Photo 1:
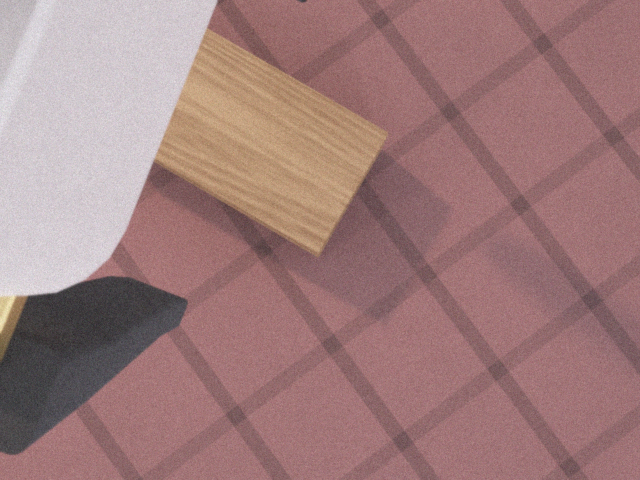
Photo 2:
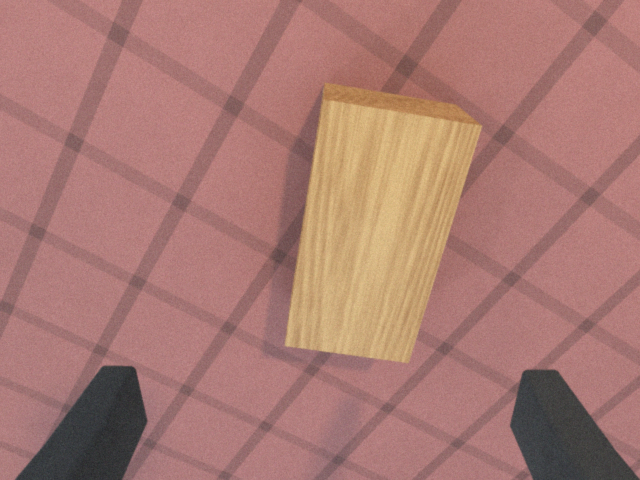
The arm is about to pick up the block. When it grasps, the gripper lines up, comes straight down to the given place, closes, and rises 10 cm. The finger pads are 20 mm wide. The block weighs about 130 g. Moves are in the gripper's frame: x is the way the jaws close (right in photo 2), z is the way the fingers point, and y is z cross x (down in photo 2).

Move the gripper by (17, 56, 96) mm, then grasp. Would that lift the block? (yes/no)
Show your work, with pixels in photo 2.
Open fingertips: (264, 337) and (462, 339)
Their height above the table: 11 mm
Way in: clear.
The fingers overlap it by 26 mm from their tips.
They meet a corner or a slope.
That's too steep for friction to hold.
Answer: no

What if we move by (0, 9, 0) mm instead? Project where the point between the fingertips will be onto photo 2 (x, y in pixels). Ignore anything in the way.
(327, 423)

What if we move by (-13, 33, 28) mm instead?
(289, 409)

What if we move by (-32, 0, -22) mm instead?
(181, 472)

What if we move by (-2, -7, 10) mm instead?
(320, 351)

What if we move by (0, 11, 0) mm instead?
(329, 427)

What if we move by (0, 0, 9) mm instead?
(327, 372)
